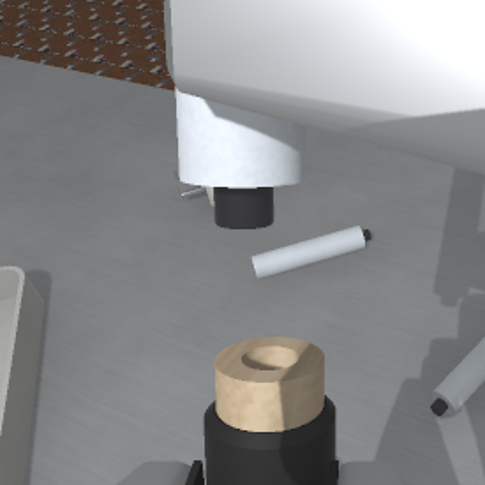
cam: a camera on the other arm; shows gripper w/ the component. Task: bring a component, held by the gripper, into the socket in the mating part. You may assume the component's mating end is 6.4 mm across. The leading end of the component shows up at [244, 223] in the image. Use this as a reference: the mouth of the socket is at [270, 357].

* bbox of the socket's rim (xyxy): [241, 346, 298, 370]
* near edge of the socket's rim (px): [270, 370]
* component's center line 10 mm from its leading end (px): [242, 131]
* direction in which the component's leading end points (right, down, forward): [-0.02, 0.97, 0.23]
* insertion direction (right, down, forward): [-0.02, 0.97, 0.23]
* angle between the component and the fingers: 90°
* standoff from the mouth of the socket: 16 mm
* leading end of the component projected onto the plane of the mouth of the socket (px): [247, 362]
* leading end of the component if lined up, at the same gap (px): [268, 221]

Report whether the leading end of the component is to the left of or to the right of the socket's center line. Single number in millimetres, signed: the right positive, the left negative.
-3

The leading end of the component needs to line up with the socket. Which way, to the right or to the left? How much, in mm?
right, 3 mm

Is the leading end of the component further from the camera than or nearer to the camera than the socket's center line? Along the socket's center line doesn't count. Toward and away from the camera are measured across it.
nearer

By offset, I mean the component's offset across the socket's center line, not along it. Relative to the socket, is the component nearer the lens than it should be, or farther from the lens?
Nearer

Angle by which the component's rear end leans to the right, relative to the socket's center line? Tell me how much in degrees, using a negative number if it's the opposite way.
0

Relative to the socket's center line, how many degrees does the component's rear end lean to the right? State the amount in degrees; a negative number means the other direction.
0
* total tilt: 0°
